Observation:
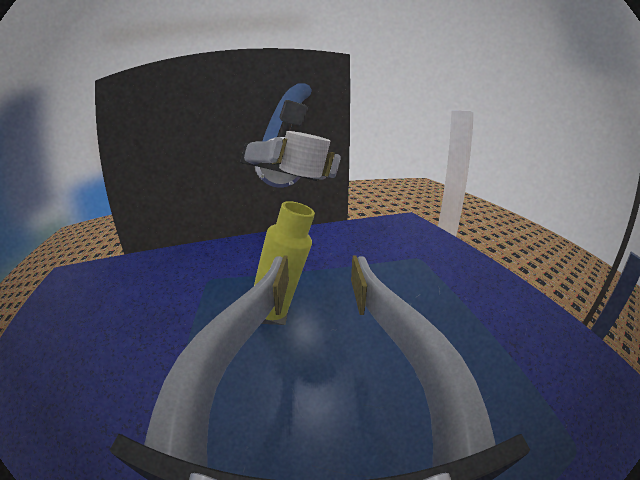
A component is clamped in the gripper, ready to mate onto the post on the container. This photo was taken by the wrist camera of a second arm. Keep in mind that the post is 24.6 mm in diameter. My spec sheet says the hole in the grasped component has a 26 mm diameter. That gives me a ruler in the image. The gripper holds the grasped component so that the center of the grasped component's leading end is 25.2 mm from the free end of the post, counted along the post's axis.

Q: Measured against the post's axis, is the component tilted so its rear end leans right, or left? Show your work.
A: Leading end at (300, 170)
20 mm back along its center line: (306, 142)
If it were straight, that would be at (309, 143)
The difference has a component of 2.7 px left
At about 1.49 px/mm, that's 2.7 / 1.49 = 1.8 mm
Its rear end leans asin(1.8 / 20) = 5° that way, so its leading end points right
=> Left
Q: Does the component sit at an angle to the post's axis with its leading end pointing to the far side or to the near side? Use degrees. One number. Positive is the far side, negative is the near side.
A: 1
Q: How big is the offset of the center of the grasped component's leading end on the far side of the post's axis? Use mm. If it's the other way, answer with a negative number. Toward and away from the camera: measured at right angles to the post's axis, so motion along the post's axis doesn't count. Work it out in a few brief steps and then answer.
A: Leading end at (300, 170), post at (298, 208)
Gap along the axis ≈ 25.2 mm
Pushed straight on, it lands at (290, 203)
Its miss has a component of 2.0 px to the far side
Scale that way ≈ 0.47 px/mm
Offset = 2.0 / 0.47 = 4.3 mm
=> 4.3
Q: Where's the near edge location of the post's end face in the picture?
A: (297, 214)
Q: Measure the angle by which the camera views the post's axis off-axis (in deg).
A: 70°
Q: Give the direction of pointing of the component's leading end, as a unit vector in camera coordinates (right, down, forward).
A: [-0.23, 0.86, 0.46]
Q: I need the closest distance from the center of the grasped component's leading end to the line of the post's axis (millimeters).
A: 8.0 mm
